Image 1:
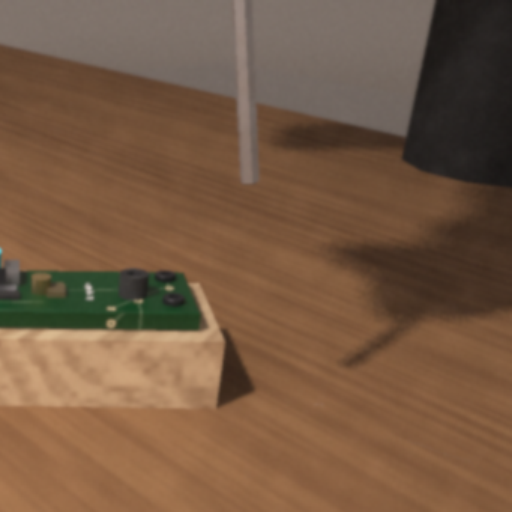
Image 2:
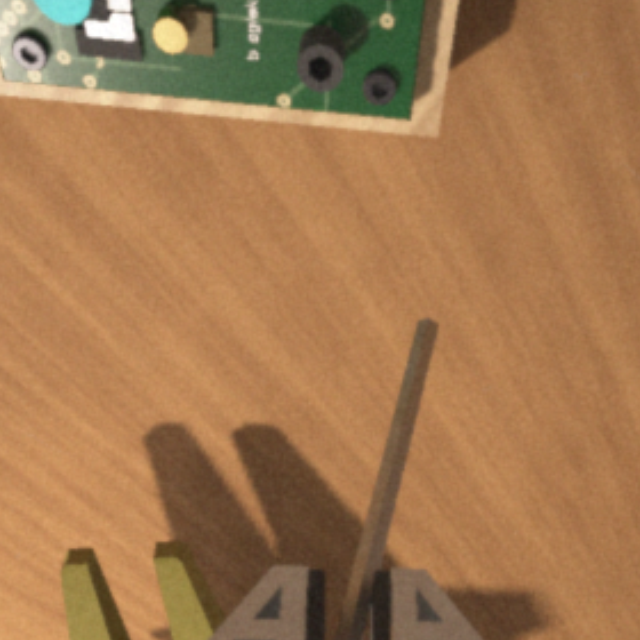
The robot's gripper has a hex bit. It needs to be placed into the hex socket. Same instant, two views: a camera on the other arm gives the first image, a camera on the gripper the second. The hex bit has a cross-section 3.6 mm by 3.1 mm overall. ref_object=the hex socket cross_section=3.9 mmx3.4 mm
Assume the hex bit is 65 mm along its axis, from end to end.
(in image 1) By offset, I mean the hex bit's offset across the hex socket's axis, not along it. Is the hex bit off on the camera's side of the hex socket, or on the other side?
the camera's side

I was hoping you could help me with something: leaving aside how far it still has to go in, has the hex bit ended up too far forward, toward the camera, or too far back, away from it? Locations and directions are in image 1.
forward

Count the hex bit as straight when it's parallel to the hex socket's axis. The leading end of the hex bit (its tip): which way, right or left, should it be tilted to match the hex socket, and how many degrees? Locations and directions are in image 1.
Left, 10°

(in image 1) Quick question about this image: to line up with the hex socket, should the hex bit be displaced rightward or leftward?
It should be displaced leftward.
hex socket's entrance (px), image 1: (134, 273)
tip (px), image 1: (250, 182)
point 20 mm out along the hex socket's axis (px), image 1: (141, 186)
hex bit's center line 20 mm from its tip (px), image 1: (245, 75)
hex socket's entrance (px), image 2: (320, 69)
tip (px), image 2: (428, 326)
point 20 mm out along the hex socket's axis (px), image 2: (312, 153)
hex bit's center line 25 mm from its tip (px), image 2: (397, 447)
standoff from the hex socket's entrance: 26.9 mm
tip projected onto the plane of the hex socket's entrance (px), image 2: (426, 212)
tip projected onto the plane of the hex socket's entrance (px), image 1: (232, 310)

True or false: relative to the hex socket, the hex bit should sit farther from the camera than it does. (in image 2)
False

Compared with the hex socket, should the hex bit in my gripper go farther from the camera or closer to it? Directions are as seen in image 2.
It should go closer to the camera.
